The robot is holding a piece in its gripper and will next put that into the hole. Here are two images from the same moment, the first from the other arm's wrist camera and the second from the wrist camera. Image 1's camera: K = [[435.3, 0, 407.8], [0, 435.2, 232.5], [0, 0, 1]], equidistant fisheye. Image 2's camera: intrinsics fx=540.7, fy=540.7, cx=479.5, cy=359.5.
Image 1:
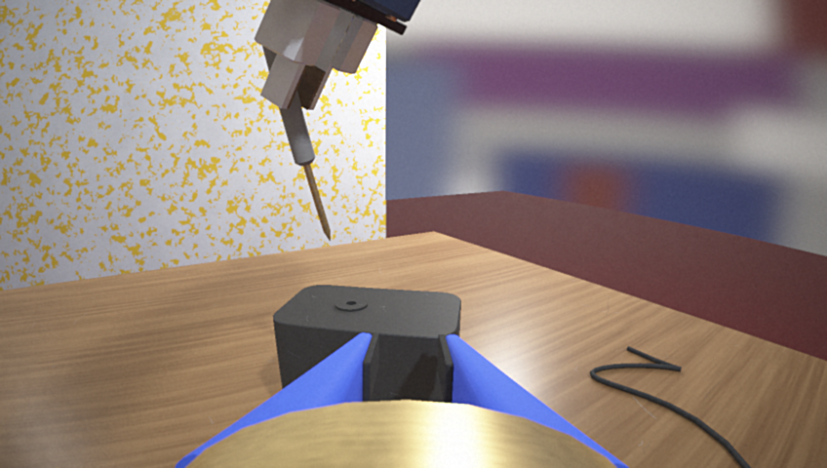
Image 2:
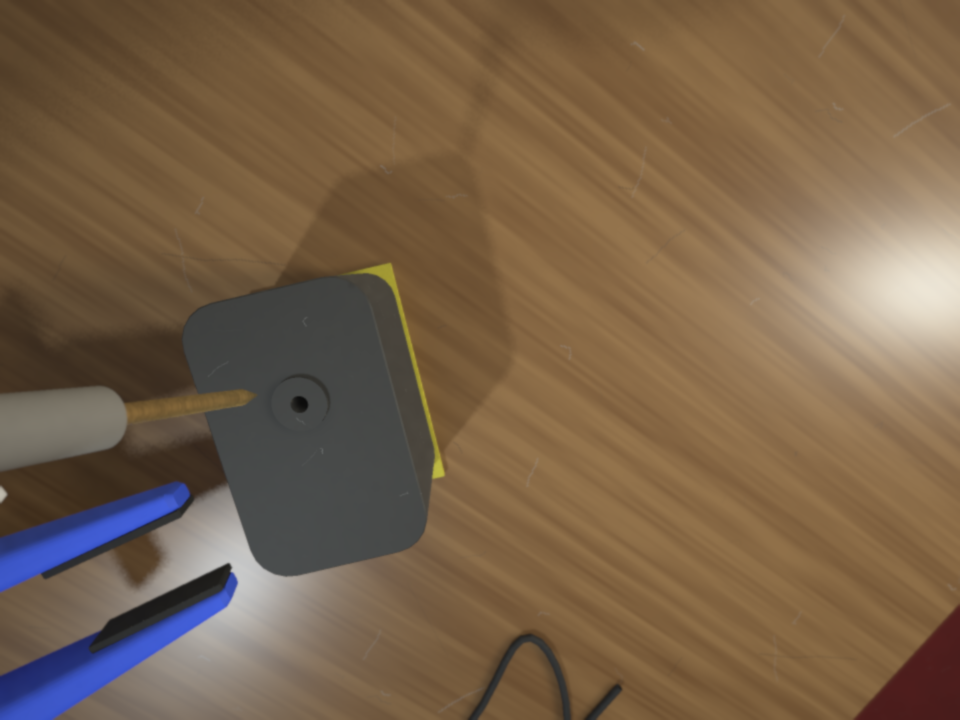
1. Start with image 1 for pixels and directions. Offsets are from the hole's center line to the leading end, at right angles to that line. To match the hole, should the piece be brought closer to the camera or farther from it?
Closer
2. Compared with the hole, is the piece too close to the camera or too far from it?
Too far
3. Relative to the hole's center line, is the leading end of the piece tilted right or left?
Right
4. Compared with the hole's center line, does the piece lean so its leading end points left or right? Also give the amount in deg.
Right, 14°
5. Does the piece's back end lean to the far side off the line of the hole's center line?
No
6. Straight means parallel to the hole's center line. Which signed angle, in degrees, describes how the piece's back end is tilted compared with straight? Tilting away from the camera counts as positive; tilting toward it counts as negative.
-7°
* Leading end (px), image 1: (330, 240)
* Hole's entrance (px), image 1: (351, 303)
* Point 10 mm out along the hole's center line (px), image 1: (350, 283)
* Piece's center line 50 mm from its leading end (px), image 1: (299, 140)
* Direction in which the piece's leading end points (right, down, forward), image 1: [0.22, 0.90, 0.37]
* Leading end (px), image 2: (256, 395)
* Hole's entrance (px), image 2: (299, 404)
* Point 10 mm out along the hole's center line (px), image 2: (288, 414)
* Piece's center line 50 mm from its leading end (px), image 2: (40, 426)
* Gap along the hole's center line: 0.0303 m
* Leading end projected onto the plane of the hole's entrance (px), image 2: (295, 369)
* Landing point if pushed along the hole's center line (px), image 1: (332, 300)
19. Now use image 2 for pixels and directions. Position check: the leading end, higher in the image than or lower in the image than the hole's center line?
Higher
